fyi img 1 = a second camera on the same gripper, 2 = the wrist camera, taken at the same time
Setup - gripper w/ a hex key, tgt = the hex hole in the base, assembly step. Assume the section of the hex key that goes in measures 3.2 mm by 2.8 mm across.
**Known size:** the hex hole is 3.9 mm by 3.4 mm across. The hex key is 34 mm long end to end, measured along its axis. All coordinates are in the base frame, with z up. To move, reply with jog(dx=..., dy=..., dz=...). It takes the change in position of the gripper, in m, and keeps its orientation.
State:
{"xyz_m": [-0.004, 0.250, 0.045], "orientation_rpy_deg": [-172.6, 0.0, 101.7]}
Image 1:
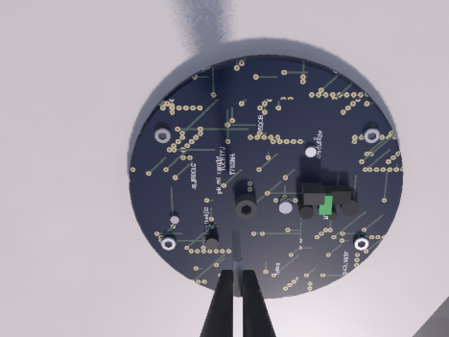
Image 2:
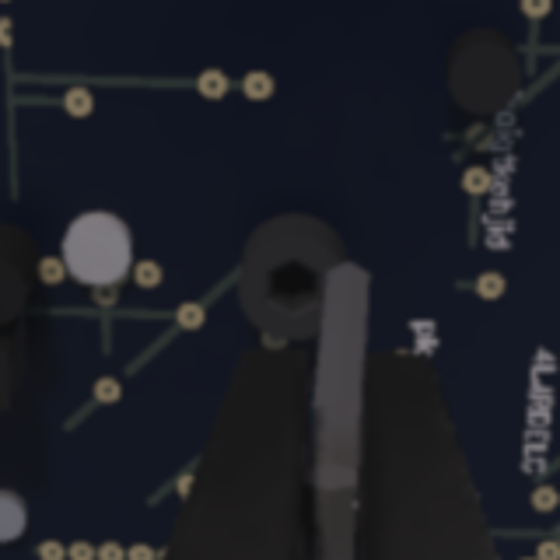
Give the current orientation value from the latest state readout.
[-172.6, 0.0, 101.7]

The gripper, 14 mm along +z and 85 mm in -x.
jog(dx=-0.085, dy=0.000, dz=0.014)

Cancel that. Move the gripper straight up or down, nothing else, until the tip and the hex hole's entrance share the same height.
jog(dx=0.000, dy=0.000, dz=-0.009)
